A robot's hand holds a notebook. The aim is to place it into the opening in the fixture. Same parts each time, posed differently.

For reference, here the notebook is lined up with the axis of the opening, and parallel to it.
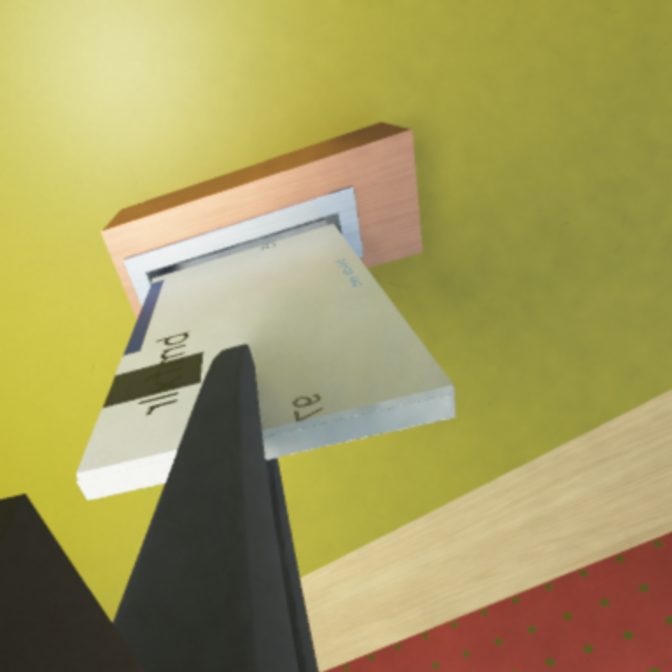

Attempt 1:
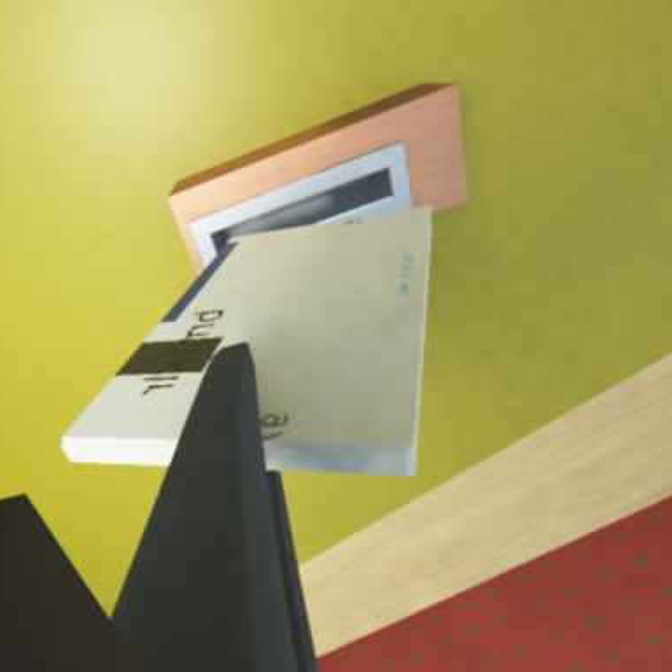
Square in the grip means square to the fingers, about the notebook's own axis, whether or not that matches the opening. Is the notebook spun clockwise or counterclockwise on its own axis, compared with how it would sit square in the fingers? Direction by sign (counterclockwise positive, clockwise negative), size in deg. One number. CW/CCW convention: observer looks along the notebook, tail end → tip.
-3

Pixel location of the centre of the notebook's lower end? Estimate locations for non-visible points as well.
(324, 231)

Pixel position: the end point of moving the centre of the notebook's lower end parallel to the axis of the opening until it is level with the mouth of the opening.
(312, 212)

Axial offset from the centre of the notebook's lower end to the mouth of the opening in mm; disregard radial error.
Hard to tell when looking along the axis: about 16 to 41 mm. A look from the side would help.
